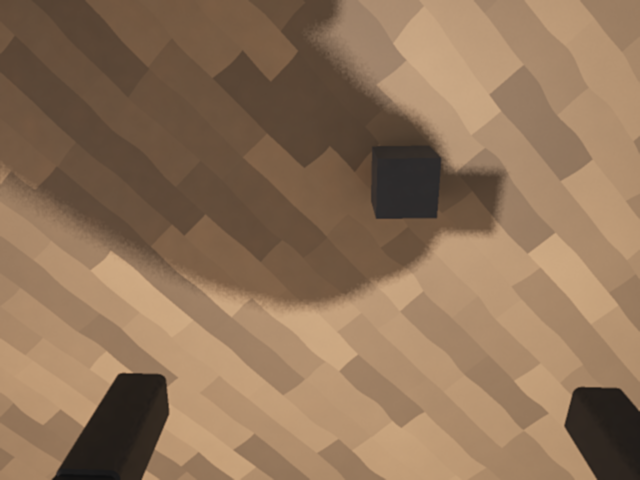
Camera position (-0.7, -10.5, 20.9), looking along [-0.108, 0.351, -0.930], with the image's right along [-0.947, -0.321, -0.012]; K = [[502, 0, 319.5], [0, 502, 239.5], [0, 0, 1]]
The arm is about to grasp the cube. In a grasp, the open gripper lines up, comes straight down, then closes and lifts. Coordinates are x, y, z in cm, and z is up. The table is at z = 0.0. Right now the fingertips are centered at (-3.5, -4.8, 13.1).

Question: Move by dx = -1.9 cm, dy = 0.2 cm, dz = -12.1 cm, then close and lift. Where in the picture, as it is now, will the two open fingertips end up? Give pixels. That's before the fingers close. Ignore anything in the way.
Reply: (296, 221) and (476, 227)

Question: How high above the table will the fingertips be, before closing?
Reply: 1.0 cm

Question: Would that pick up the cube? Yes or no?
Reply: No

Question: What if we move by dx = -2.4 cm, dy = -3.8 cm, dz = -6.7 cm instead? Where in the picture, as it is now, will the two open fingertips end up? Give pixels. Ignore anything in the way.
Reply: (343, 167) and (601, 175)

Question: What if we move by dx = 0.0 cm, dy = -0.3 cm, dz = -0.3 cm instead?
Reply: (177, 371) and (566, 383)

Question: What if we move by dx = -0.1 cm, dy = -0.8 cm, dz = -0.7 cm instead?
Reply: (190, 344) and (574, 356)
